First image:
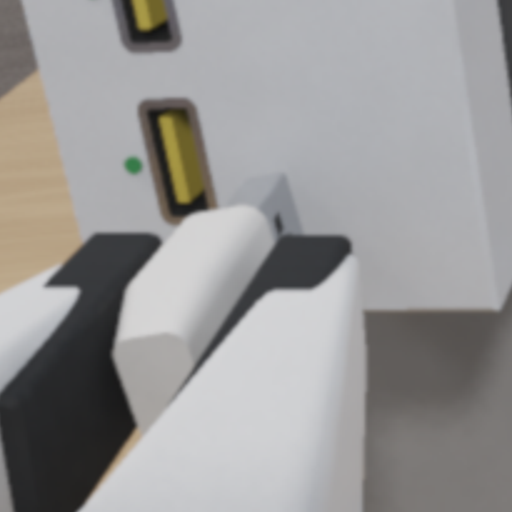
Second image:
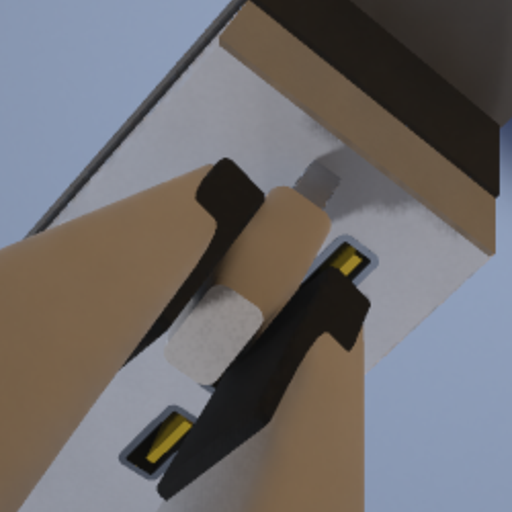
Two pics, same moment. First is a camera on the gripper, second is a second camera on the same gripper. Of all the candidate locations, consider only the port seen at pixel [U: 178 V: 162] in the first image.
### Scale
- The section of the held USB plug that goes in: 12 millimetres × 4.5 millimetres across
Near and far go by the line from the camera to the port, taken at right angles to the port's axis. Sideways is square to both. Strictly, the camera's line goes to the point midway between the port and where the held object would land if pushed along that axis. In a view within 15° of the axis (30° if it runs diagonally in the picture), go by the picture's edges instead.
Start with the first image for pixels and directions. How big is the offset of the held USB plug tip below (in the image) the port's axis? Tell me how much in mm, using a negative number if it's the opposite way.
+12.2

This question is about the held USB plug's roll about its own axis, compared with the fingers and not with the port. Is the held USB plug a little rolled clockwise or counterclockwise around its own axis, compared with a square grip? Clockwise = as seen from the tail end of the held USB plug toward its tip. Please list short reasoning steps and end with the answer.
Across its tip, its midline runs from (265, 174) to (296, 278)
Square in the fingers, that would run from (276, 173) to (286, 279)
So it's rolled about 11° counterclockwise
Answer: counterclockwise

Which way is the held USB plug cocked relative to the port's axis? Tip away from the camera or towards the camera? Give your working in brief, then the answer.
Tip at (281, 226)
30 mm back along its center line: (171, 391)
If it were straight, that would be at (127, 393)
The difference has a component of 30.0 px towards the camera
At about 9.77 px/mm, that's 30.0 / 9.77 = 3.1 mm
Its tail end leans asin(3.1 / 30) = 6° that way, so its tip points away from the camera
Answer: away

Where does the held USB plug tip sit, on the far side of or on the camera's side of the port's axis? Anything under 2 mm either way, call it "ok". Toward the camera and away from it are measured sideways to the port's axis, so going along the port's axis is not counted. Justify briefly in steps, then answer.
The first image: tip at (281, 226), port at (178, 162)
The second image: tip at (303, 200), port at (329, 279)
Let g be the gap along the axis, d the offset away from the first image's camera, and s the offset downward in the first image
s ≈ 12.2 mm
In the first image it looks -3.6 mm out along the axis: 0.6 g + 0.79 d - 0.06 s = -3.6
In the second image it looks -6.1 mm across the axis (right is positive): 0.98 d - 0.18 s = -6.1
Solving: g = 0.5 mm, d = -4.0 mm
Answer: camera's side

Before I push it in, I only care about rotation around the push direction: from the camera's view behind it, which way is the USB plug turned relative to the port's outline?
Counterclockwise
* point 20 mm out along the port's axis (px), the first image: (67, 251)
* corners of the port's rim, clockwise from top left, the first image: (145, 108), (187, 106), (211, 215), (170, 216)
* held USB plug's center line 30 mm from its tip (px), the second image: (216, 330)
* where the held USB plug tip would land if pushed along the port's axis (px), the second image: (303, 198)
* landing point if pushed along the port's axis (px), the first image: (283, 224)

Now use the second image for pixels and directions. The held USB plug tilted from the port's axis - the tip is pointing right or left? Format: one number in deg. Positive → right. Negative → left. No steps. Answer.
+7

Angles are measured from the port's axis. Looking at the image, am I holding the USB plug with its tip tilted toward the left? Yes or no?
No
